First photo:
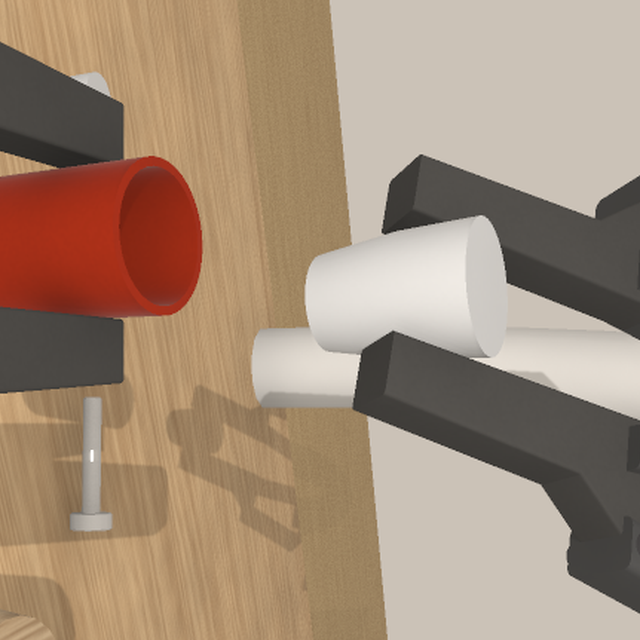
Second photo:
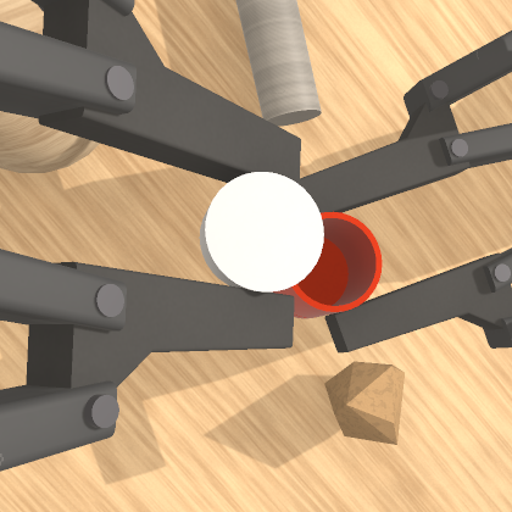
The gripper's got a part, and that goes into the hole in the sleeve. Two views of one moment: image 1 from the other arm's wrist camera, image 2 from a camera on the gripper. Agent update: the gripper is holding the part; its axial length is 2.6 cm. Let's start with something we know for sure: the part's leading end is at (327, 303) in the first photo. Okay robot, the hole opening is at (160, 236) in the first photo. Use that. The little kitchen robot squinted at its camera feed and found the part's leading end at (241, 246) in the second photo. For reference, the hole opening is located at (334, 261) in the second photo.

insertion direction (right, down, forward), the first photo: [-0.88, 0.00, 0.47]
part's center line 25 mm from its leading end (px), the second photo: (265, 232)
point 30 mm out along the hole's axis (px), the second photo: (371, 244)
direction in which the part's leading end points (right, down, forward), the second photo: [-0.34, -0.03, 0.94]
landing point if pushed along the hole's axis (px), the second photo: (231, 256)
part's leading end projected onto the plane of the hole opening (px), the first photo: (234, 307)

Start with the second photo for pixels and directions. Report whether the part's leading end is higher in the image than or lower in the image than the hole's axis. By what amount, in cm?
0.0 cm

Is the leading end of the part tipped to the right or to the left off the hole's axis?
left

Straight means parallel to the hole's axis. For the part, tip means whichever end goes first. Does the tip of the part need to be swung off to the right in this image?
Yes.

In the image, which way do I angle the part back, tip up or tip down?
Tip down

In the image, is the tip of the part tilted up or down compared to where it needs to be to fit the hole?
up

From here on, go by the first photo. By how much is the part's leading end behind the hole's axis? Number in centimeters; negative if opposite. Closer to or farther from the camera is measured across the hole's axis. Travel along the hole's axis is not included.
2.0
